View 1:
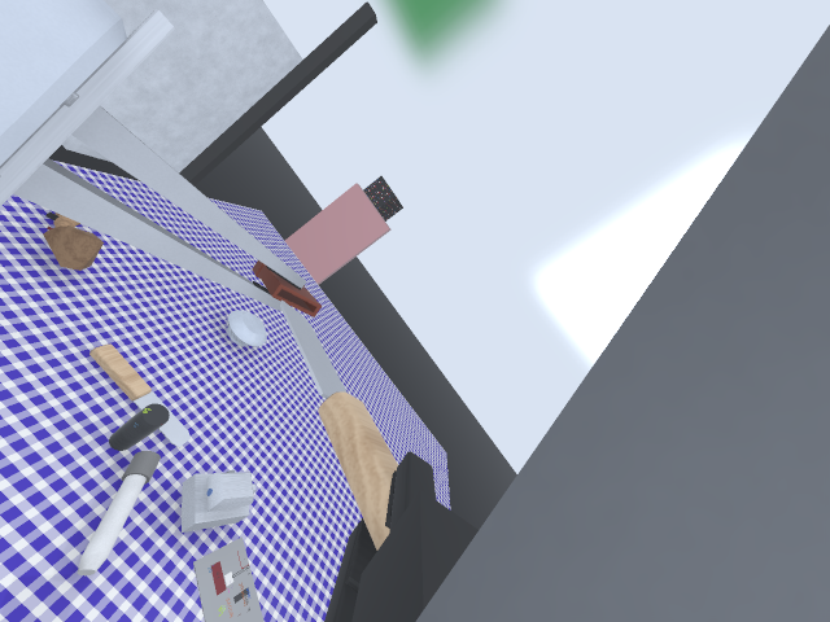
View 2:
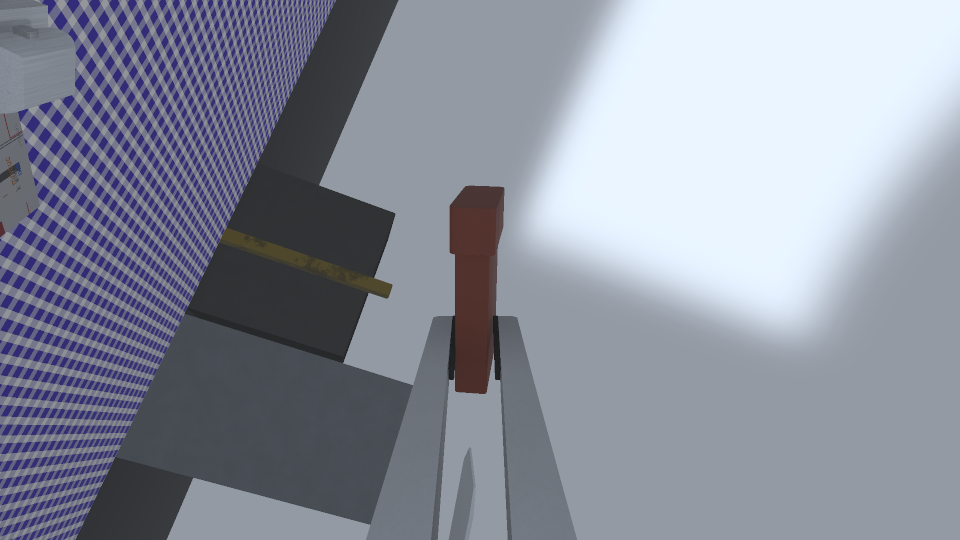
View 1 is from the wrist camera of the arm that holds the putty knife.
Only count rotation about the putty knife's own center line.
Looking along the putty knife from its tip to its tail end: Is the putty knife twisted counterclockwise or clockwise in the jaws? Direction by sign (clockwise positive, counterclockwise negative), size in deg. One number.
-12
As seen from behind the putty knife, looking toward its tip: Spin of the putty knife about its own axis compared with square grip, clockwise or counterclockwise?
Clockwise
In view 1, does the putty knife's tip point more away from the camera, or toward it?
Away
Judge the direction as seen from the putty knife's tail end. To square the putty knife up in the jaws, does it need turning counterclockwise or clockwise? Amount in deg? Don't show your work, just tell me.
Counterclockwise, 12°
